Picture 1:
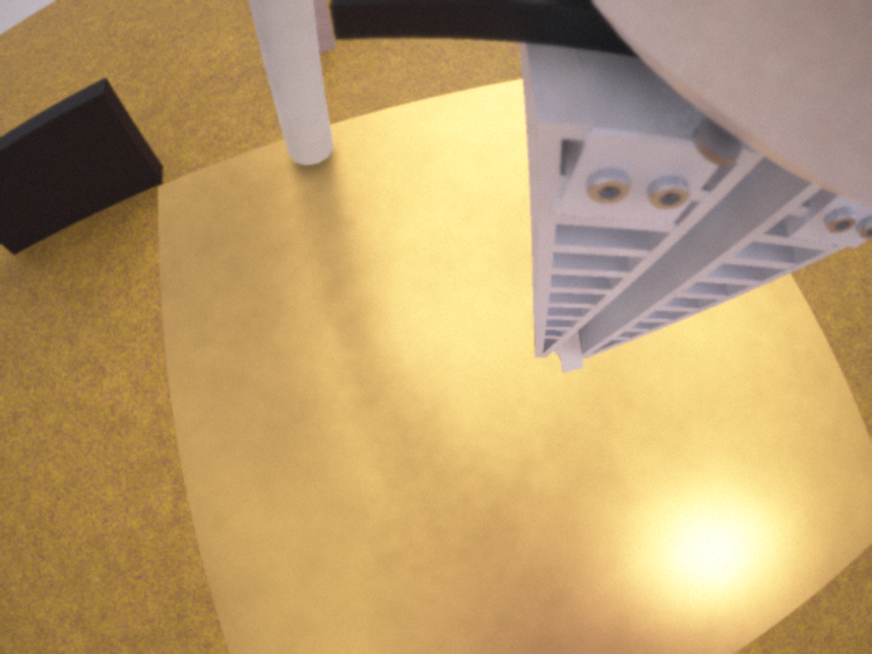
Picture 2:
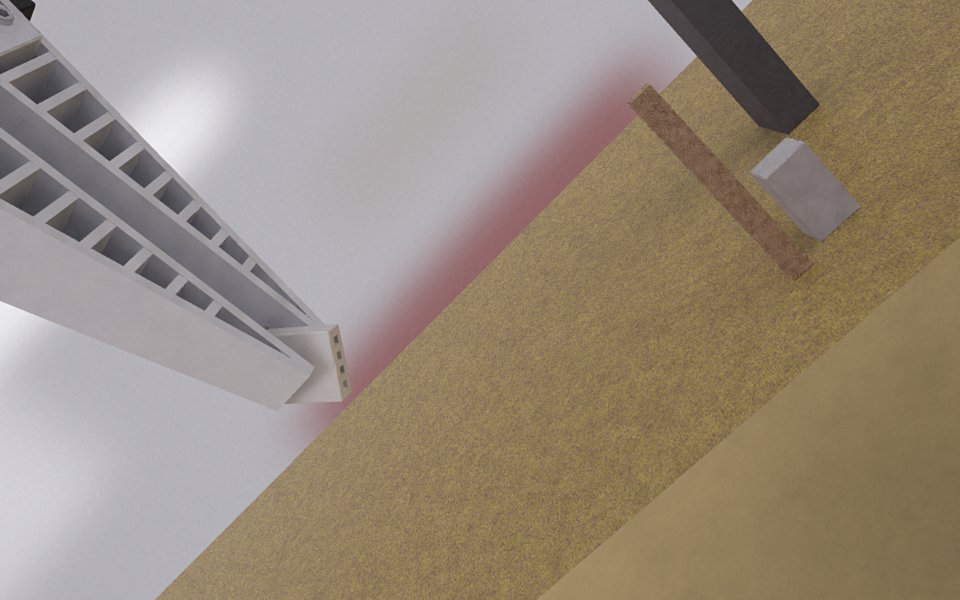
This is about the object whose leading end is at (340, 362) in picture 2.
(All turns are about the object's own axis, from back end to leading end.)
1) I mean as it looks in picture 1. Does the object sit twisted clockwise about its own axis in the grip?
no
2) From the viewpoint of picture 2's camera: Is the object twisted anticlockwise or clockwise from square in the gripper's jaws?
clockwise
